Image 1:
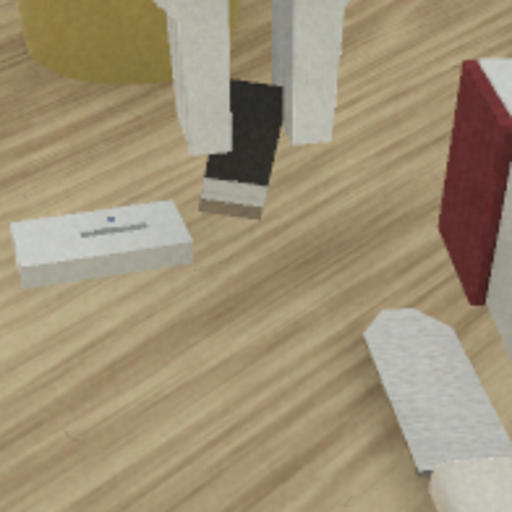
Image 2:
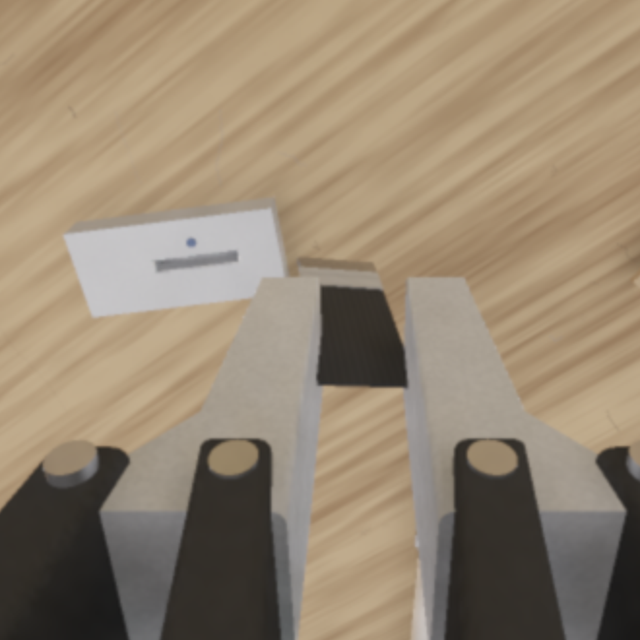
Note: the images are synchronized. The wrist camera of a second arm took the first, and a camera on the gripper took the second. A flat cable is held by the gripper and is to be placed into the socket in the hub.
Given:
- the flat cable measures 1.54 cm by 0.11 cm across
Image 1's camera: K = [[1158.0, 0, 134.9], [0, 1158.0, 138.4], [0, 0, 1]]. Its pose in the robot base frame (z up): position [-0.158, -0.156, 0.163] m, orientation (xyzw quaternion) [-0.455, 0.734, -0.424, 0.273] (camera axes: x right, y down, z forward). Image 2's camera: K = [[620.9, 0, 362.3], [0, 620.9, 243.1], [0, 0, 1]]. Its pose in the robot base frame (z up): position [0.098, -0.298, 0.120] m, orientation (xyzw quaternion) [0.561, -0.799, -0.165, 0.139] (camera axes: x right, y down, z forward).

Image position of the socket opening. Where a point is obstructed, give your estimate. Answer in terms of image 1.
[114, 229]

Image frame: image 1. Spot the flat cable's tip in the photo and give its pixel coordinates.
[229, 214]

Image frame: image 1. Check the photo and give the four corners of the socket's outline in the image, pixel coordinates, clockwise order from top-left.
[79, 231], [147, 221], [149, 227], [81, 237]

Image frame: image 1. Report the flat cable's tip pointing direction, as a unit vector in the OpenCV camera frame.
[-0.12, 0.84, 0.53]

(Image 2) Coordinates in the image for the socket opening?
[196, 261]

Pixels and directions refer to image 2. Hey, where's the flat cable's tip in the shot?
[336, 262]

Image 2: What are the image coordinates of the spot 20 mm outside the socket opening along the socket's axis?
[172, 313]

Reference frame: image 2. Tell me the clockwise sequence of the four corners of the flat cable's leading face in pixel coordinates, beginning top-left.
[298, 256], [373, 262], [372, 267], [297, 261]

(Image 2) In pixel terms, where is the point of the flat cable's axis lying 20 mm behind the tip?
[351, 319]

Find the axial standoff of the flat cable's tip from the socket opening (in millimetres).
1.6

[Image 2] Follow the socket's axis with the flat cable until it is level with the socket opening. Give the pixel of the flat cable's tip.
[336, 258]

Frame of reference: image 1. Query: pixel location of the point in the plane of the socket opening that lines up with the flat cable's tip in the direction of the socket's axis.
[229, 220]

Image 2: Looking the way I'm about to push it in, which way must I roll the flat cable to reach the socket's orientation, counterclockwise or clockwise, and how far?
Counterclockwise, 17°.

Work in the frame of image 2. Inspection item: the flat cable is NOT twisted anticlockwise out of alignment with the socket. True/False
True

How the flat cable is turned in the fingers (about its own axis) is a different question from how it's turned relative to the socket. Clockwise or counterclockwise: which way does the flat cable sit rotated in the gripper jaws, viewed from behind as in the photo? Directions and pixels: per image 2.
Clockwise

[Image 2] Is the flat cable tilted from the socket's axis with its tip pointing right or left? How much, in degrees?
8° left

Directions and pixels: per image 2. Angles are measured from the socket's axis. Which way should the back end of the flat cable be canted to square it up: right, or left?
It should be canted left.

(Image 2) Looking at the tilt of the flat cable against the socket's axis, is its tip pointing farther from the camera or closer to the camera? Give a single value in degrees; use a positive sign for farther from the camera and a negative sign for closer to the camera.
-1

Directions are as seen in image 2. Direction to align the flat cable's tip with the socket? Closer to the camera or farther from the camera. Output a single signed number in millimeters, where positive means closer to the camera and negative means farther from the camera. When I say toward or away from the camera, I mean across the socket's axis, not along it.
-7.7

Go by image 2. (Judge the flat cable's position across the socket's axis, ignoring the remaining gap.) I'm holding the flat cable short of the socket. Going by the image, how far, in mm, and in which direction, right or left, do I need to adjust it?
27.0 mm, left

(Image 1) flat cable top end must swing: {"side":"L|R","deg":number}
{"side":"L","deg":8}

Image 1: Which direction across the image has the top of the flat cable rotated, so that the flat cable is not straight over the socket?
Right
